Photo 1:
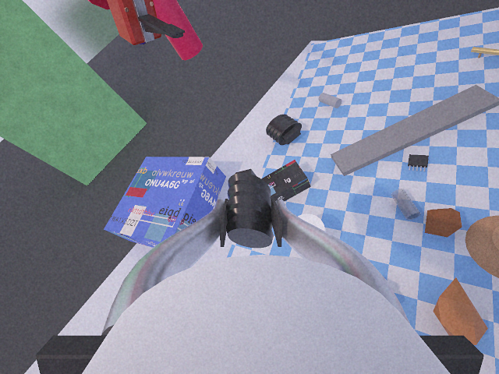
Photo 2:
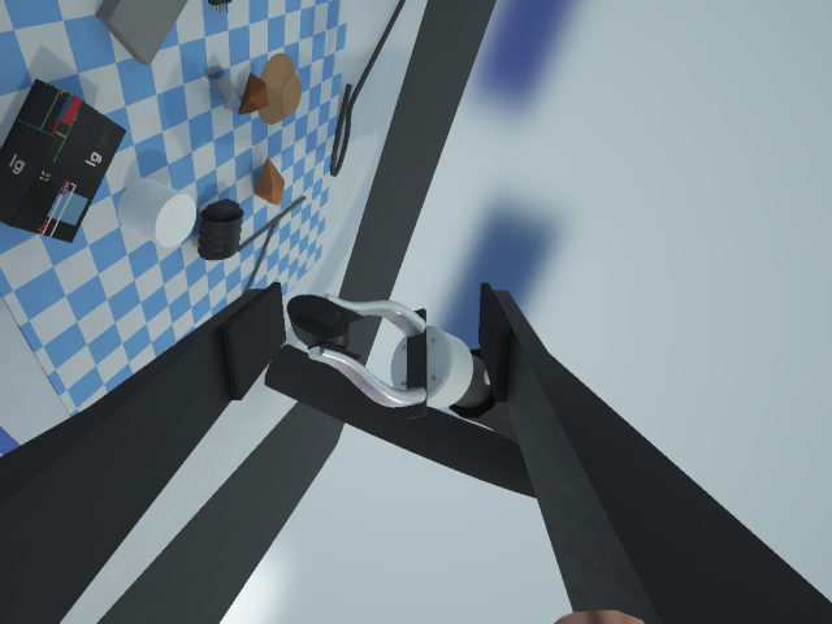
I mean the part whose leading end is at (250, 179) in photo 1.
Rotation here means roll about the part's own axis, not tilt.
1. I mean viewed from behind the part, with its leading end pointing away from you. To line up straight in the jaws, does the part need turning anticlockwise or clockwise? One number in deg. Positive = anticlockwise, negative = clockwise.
-24
